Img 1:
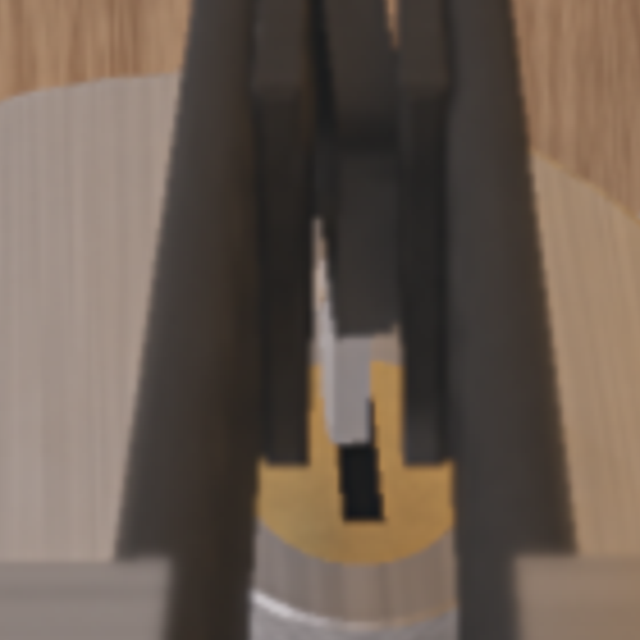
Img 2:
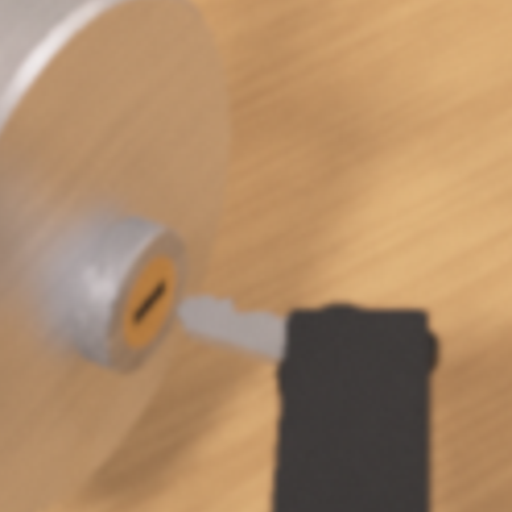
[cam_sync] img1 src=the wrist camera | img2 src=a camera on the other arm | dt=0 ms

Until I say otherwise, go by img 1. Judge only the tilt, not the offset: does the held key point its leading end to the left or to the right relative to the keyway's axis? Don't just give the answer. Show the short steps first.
Leading end at (342, 410)
30 mm back along its center line: (351, 78)
If it were straight, that would be at (369, 90)
The difference has a component of 18.9 px to the left
At about 20.28 px/mm, that's 18.9 / 20.28 = 0.9 mm
Its tail end leans asin(0.9 / 30) = 2° that way, so its leading end points to the right
Answer: Right
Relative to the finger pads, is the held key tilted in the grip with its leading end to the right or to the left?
Left
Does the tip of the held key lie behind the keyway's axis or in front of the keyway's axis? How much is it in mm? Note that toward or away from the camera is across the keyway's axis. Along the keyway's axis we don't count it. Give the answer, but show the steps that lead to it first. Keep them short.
Img 1: leading end at (342, 410), keyway at (357, 459)
Img 2: leading end at (182, 308), keyway at (149, 302)
Let g be the gap along the axis, d the offset away from img 1's camera, and s the offset to the right in img 1
s ≈ -1.2 mm
In img 1 it looks 2.7 mm out along the axis: 0.51 g + 0.86 d + 0.01 s = 2.7
In img 2 it looks 4.7 mm out along the axis: 0.9 g + 0.32 d + 0.28 s = 4.7
Solving: g = 5.7 mm, d = -0.2 mm
Answer: In front, 0.2 mm
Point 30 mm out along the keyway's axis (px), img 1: (386, 158)
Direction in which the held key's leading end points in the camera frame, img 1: [-0.03, 0.64, 0.77]
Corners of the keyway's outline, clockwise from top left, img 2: (164, 277), (165, 290), (134, 327), (133, 314)
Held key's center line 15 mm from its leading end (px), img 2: (275, 338)
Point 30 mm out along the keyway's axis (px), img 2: (334, 370)
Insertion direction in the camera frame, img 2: [-0.85, -0.30, 0.44]
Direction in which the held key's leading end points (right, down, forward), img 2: [-0.86, -0.26, 0.44]
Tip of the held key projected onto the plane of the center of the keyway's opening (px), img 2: (149, 296)
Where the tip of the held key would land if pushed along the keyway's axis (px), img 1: (337, 460)
